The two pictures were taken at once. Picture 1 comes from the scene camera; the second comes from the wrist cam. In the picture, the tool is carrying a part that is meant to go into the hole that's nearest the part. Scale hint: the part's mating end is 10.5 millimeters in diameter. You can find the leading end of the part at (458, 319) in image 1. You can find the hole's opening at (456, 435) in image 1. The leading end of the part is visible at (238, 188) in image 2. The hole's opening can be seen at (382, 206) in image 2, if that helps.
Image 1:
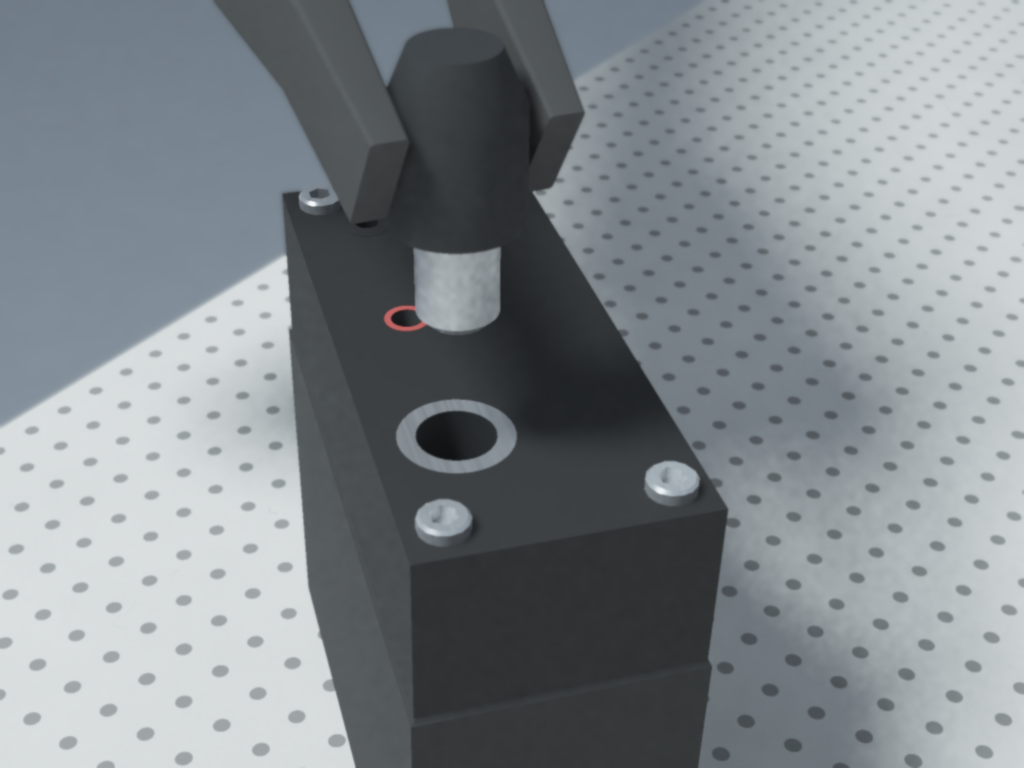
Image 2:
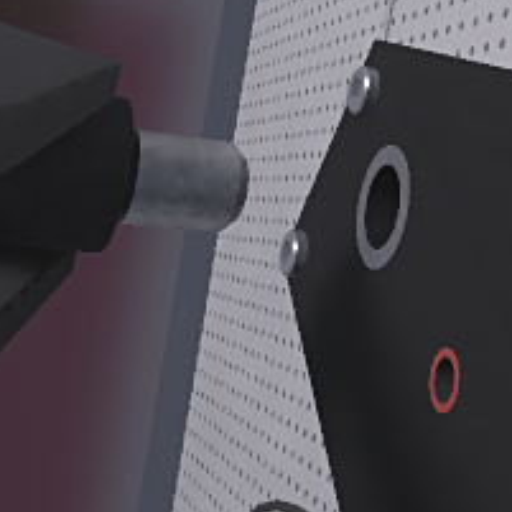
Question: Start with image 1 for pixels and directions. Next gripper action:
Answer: It's lined up and straight, so slide it straight in.
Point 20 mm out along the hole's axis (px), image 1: (456, 307)
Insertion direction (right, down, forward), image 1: [-0.02, 0.81, 0.58]
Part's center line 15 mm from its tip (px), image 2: (102, 173)
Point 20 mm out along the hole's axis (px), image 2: (223, 185)
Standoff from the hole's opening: 18.3 mm
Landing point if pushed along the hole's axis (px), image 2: (381, 207)
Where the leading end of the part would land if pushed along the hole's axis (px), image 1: (457, 435)
